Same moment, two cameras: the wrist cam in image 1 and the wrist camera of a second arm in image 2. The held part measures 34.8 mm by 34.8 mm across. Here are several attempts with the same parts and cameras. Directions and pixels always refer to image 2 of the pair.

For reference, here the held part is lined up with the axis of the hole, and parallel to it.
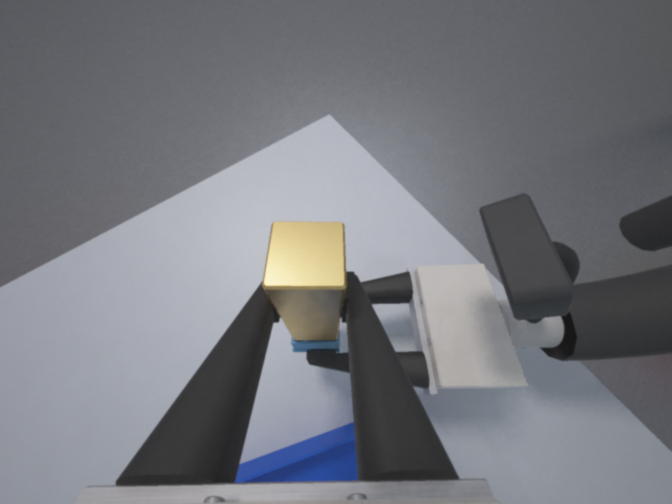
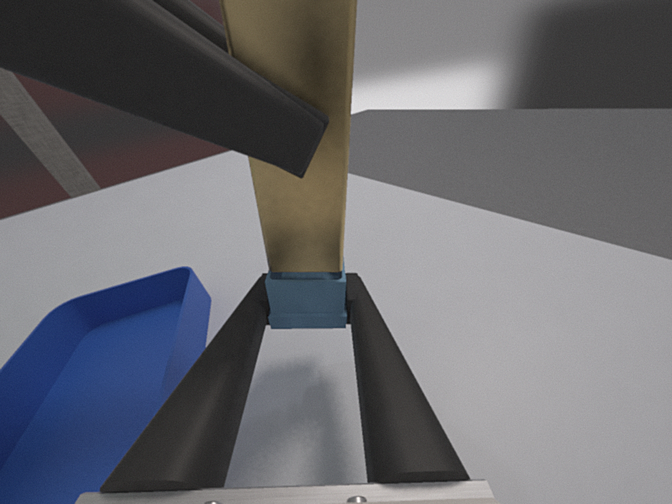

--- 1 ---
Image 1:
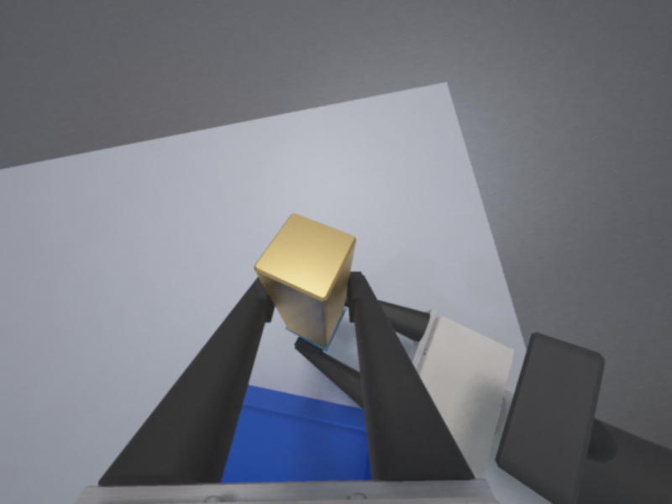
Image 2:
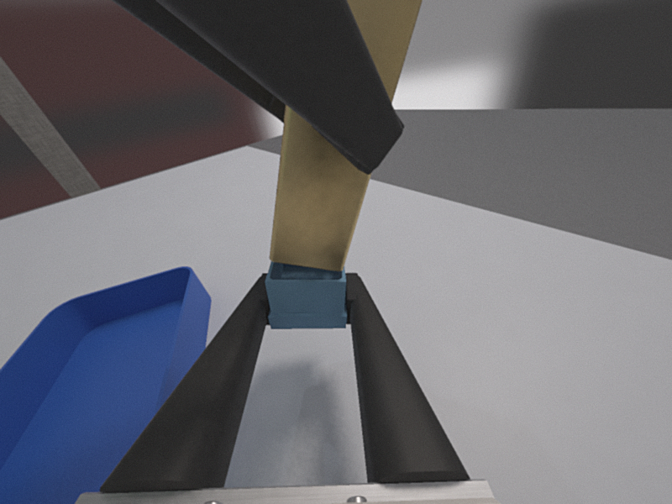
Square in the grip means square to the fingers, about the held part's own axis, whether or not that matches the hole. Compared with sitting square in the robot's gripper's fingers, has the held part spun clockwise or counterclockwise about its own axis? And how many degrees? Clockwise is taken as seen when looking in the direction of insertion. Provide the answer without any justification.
clockwise, 25.0 deg

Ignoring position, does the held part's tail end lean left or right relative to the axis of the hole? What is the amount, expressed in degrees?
right, 12.3 deg

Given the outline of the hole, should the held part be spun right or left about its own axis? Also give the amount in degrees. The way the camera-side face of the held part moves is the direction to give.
left, 1.8 deg

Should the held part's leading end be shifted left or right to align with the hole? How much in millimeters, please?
right, 0.1 mm

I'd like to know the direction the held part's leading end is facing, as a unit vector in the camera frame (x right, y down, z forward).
[-0.22, 0.84, 0.49]

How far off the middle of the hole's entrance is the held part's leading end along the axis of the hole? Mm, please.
5.0 mm

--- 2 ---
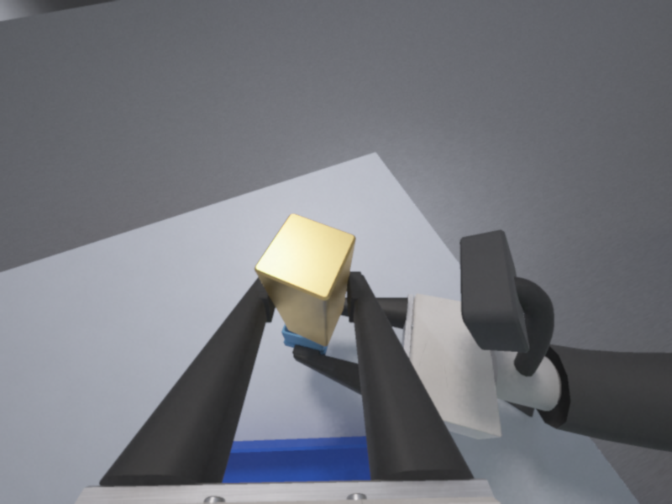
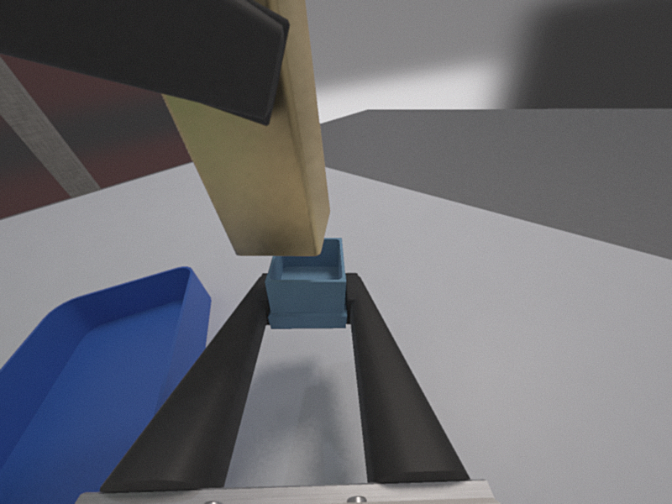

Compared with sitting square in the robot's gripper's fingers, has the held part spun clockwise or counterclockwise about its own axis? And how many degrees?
clockwise, 23.2 deg

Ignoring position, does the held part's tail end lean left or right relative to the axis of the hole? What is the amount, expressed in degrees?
left, 7.0 deg

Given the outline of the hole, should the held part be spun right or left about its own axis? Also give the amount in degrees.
right, 8.0 deg

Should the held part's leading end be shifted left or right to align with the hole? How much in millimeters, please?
right, 8.8 mm

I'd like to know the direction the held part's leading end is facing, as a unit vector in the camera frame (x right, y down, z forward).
[0.09, 0.76, 0.64]

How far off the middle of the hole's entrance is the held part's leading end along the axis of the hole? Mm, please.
22.1 mm

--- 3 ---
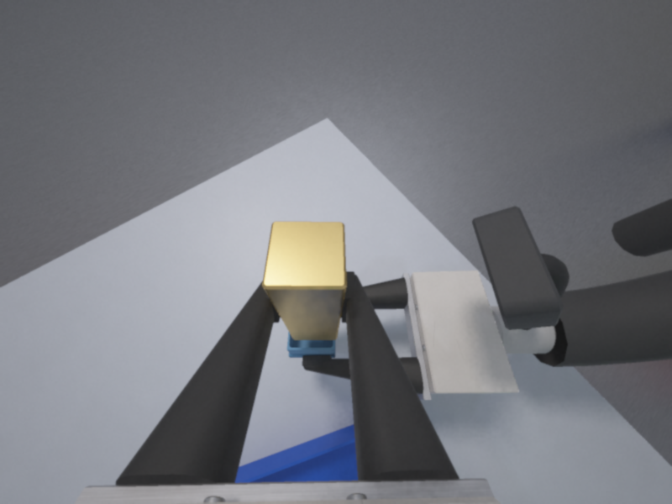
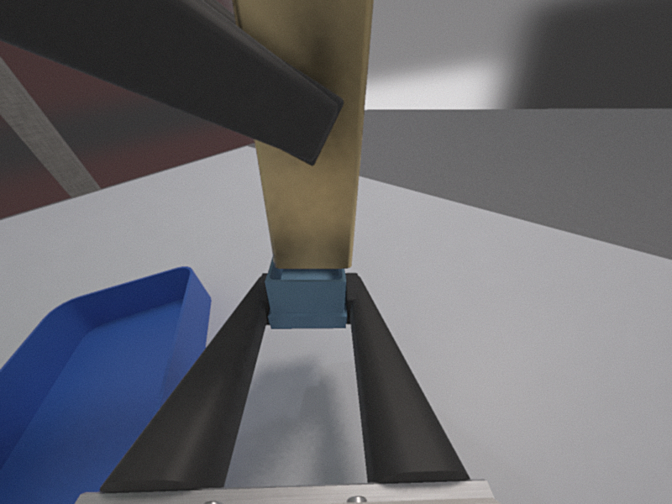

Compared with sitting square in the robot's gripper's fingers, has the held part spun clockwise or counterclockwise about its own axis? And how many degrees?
0.0 deg

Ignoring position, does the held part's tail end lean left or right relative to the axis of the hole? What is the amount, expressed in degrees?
right, 0.1 deg

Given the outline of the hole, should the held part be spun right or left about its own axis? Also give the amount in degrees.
0.0 deg

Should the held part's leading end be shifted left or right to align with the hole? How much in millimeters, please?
left, 3.5 mm

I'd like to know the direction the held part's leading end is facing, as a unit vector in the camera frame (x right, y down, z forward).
[-0.02, 0.81, 0.59]

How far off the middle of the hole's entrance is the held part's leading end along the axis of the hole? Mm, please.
8.3 mm

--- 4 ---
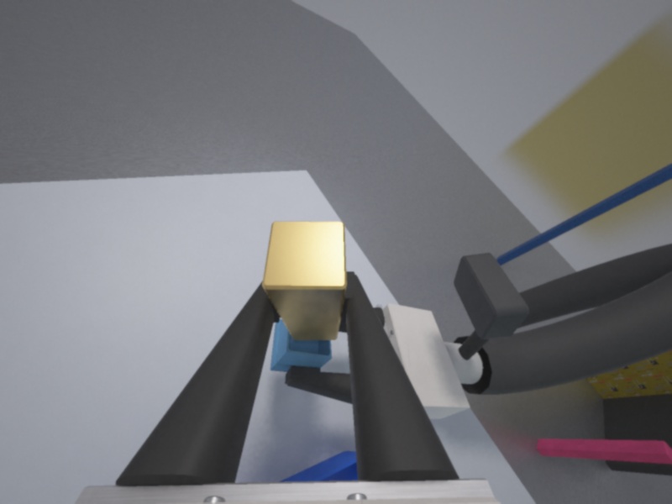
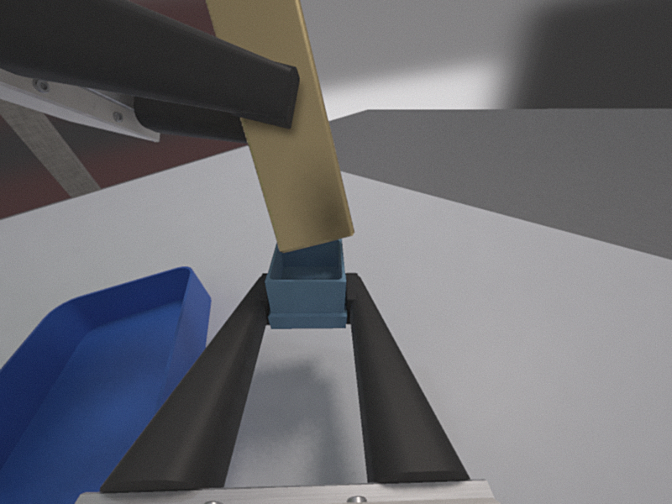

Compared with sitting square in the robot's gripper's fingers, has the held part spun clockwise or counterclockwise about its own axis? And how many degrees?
0.0 deg

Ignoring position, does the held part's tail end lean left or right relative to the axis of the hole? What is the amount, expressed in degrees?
left, 12.9 deg

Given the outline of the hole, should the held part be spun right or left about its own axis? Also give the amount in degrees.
0.0 deg

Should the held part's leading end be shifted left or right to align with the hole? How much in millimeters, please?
left, 6.6 mm

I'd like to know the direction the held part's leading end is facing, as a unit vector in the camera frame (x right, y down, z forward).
[0.24, 0.96, 0.17]

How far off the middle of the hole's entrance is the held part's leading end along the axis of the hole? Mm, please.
11.1 mm

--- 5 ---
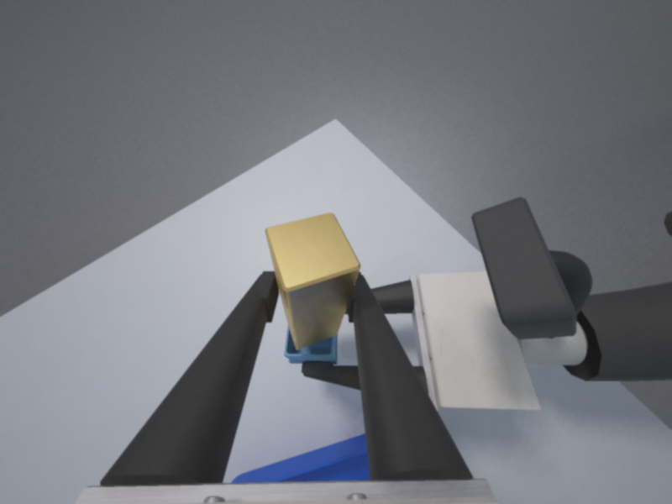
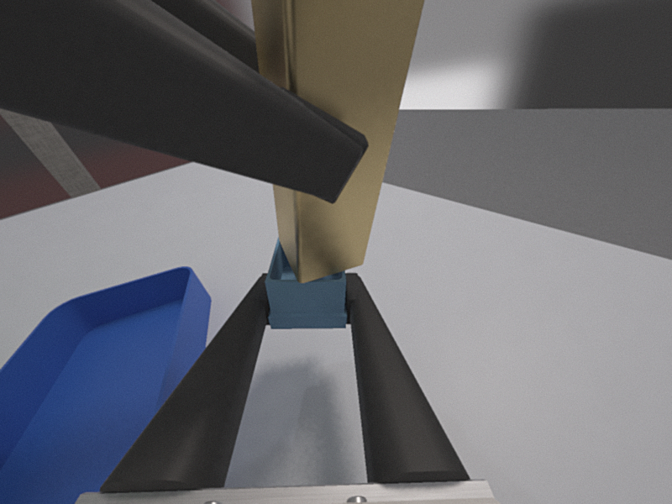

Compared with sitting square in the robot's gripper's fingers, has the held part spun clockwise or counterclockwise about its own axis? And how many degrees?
counterclockwise, 21.6 deg

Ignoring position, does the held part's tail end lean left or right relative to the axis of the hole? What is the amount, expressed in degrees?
right, 2.2 deg

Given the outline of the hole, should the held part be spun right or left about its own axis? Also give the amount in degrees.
left, 23.5 deg

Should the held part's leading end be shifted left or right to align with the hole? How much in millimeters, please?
left, 6.2 mm

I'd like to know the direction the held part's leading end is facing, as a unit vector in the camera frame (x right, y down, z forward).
[-0.08, 0.71, 0.70]

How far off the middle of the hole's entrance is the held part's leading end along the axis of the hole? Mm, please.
4.1 mm
